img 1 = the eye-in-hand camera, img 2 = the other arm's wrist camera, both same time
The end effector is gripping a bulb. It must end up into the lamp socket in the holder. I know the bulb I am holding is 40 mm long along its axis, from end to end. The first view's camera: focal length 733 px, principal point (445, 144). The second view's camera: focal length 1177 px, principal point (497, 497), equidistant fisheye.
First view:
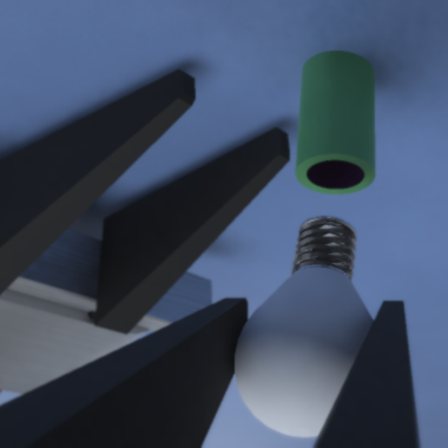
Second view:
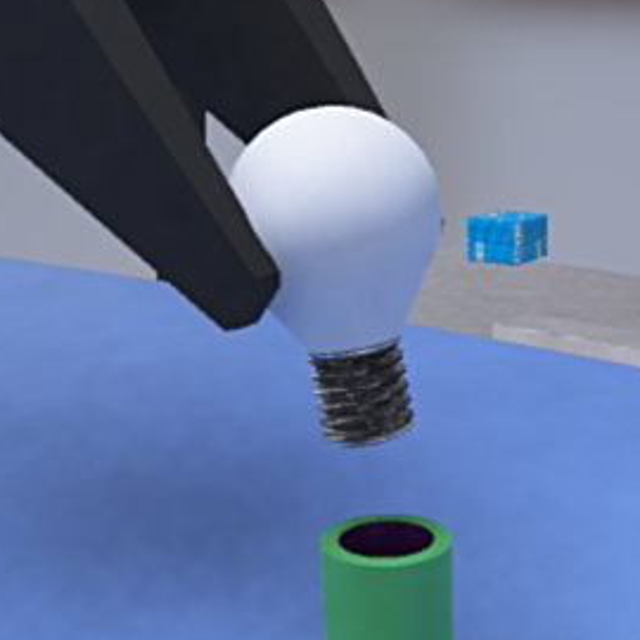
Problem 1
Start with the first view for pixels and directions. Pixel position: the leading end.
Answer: (328, 231)

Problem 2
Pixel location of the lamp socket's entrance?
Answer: (335, 175)

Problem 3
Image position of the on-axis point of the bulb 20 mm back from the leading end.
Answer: (315, 321)

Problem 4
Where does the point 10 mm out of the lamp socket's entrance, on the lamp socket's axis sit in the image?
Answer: (334, 216)

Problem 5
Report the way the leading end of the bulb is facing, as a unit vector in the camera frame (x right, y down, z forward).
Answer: [0.02, -0.76, 0.65]

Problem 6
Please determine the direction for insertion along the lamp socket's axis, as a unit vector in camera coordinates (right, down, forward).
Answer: [-0.06, -0.84, 0.54]

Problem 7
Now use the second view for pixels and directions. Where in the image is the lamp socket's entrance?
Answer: (386, 538)

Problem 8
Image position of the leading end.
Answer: (369, 433)

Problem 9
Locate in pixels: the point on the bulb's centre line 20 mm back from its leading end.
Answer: (342, 275)

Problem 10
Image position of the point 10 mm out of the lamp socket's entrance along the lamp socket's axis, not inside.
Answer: (384, 465)

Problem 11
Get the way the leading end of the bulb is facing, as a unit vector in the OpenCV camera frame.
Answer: [0.14, 0.93, 0.34]

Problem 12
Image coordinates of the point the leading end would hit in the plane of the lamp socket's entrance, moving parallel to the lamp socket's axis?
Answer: (372, 537)

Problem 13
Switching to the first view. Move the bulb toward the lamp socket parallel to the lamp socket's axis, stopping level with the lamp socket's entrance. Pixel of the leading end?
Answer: (330, 171)

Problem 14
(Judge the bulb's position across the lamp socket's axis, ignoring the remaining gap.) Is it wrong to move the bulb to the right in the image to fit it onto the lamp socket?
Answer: No

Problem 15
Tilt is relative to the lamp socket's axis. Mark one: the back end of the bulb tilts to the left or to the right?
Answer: left

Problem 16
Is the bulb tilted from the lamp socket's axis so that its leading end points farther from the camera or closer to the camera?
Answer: farther
